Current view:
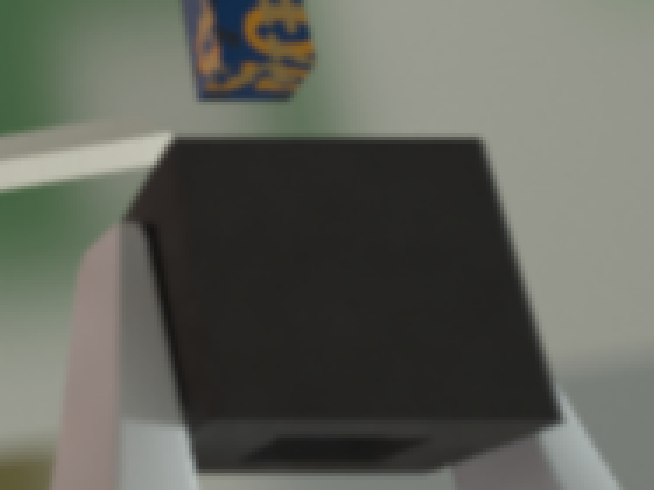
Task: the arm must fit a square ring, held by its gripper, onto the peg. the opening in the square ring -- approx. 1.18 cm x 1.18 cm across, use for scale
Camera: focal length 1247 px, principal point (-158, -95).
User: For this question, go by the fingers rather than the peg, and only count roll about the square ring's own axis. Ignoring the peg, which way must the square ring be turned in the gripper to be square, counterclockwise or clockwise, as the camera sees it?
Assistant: It must be turned clockwise in the gripper.

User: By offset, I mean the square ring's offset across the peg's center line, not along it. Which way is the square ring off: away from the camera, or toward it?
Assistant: toward

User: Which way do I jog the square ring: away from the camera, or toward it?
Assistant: away
